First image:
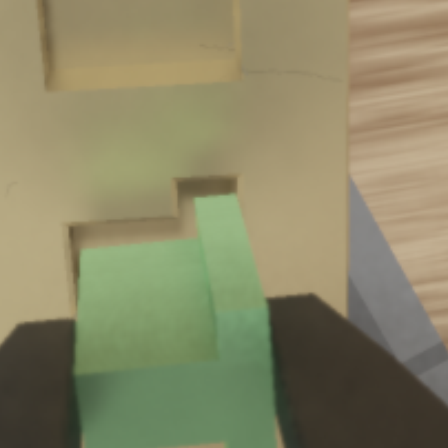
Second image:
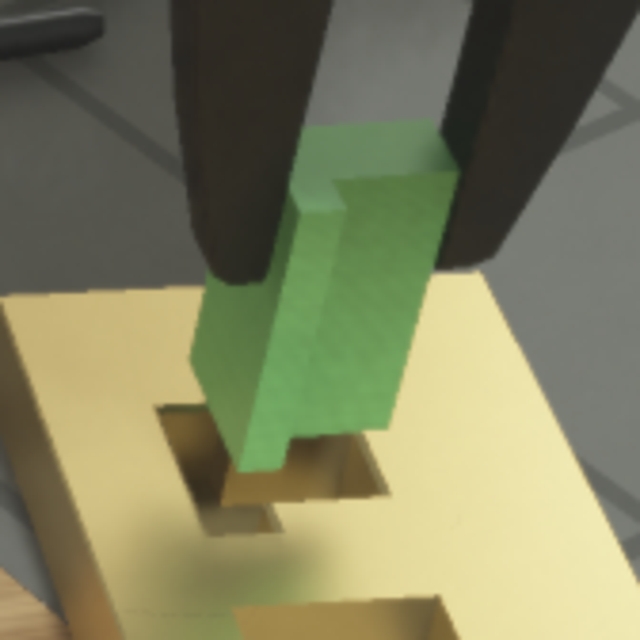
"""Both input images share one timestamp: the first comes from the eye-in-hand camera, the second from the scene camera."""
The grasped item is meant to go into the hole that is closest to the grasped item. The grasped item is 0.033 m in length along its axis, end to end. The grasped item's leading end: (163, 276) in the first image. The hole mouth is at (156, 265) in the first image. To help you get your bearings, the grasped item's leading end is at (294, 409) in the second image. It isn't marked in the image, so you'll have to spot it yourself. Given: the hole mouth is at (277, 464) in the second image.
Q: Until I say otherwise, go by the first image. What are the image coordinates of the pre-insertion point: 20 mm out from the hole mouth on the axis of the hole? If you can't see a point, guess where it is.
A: (162, 336)

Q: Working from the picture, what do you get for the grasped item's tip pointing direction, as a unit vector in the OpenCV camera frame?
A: [-0.09, -0.43, 0.90]

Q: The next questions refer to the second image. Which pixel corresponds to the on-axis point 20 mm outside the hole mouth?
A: (313, 312)

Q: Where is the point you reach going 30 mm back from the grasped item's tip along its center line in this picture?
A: (353, 175)

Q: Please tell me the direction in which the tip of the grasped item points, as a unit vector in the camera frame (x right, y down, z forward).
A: [-0.05, 0.69, 0.73]

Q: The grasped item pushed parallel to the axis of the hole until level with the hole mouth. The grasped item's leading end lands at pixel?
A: (278, 479)

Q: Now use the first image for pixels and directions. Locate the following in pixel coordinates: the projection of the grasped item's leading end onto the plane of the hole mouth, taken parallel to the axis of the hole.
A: (160, 246)

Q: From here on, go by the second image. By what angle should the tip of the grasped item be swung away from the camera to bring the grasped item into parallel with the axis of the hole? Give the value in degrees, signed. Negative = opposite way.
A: -2

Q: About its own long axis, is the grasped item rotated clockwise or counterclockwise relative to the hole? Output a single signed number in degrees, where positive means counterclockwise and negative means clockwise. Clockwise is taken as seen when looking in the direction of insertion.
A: 2

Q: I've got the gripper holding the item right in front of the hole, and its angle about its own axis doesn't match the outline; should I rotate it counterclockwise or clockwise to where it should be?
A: Rotate it 2° clockwise.

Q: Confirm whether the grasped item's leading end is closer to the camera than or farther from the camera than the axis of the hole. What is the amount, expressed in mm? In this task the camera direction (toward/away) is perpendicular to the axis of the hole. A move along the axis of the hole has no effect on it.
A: Closer, 3 mm

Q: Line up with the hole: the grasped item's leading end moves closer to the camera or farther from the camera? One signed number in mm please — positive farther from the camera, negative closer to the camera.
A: 3

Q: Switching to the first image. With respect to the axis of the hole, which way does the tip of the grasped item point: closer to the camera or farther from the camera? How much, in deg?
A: Farther, 2°

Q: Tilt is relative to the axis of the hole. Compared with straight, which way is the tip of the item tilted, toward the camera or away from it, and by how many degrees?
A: Away from the camera, 2°
